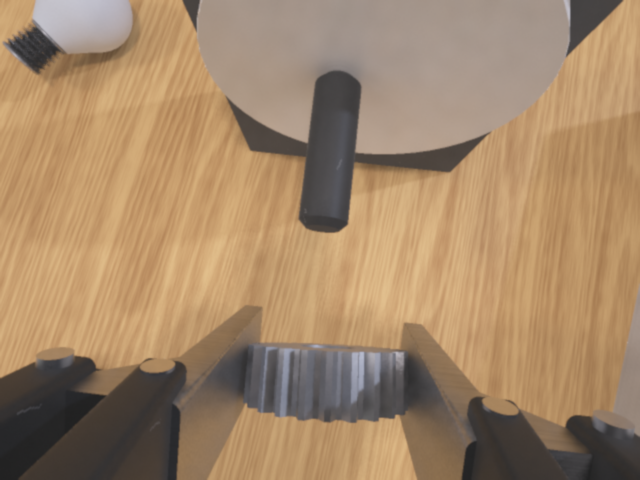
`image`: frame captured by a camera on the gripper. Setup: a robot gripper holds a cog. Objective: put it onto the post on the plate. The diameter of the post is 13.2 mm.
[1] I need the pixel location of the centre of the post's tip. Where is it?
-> (322, 229)

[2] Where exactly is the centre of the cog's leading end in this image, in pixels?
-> (327, 346)

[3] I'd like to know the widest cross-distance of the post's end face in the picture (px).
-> 35 px

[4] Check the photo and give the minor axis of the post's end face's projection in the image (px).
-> 7 px

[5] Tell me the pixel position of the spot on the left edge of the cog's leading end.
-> (257, 343)

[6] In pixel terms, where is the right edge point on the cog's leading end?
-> (397, 350)

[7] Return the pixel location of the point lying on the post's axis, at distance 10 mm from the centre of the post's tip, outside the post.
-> (318, 267)

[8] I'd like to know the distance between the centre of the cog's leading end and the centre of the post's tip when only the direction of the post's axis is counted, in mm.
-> 29.4 mm

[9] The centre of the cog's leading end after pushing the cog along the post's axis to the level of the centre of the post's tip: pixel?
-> (339, 230)

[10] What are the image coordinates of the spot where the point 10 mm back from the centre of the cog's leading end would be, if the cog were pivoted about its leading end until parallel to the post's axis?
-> (323, 389)

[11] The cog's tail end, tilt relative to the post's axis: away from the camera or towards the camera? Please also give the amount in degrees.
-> towards, 4.1 deg

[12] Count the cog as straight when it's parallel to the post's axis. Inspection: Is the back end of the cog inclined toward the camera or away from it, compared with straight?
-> The back end is inclined 4.1° toward the camera.

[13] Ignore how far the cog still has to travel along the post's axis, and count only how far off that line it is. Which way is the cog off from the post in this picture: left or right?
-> right

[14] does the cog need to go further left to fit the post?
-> yes

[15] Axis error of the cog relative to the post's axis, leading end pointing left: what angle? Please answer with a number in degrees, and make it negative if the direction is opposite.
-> 3.5

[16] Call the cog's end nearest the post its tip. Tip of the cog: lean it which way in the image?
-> Right

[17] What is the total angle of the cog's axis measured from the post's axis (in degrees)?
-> 5.3 deg
